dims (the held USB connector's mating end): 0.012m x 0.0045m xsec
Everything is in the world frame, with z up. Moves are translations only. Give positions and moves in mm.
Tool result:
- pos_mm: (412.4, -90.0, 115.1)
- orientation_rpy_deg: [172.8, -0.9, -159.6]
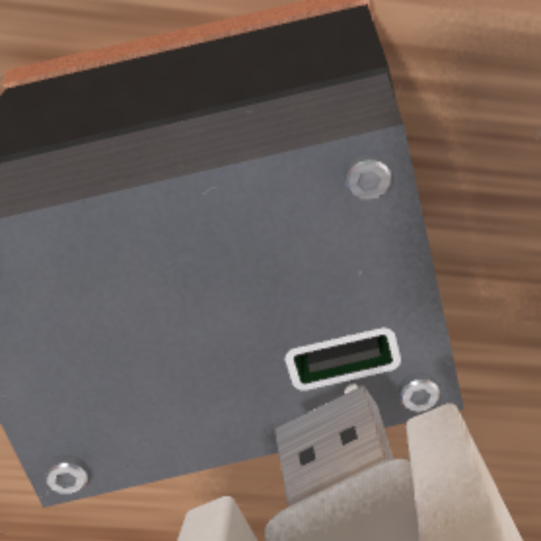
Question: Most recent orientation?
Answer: [172.8, -0.9, -159.6]
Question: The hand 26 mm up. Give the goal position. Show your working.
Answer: Now at (412.4, -90.0, 115.1)
Move by (0.0, 0.0, 26.0)
x: 412.4 + 0.0 = 412.4
y: -90.0 + 0.0 = -90.0
z: 115.1 + 26.0 = 141.1
=> (412.4, -90.0, 141.1)
